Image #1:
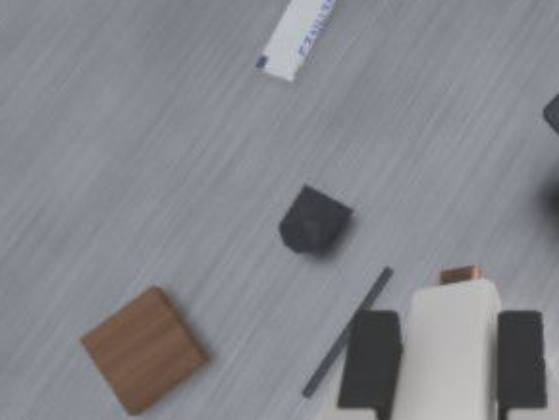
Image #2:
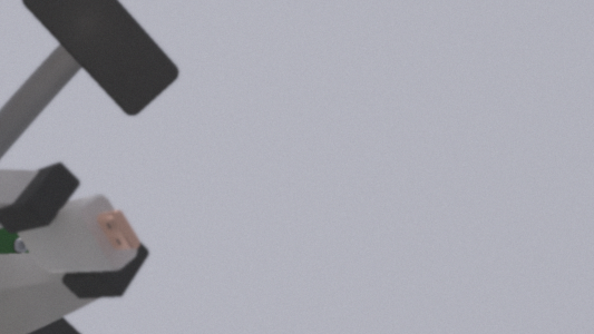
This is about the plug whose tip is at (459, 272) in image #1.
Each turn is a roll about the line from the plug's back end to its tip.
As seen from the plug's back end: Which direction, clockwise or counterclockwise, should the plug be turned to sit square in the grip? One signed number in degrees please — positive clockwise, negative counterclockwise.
15
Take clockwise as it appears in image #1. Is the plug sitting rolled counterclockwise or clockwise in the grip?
Counterclockwise
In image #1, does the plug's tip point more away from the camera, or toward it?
Away
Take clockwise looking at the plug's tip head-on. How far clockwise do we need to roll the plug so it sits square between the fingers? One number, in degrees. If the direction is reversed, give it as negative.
-15
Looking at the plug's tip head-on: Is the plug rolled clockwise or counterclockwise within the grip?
Clockwise
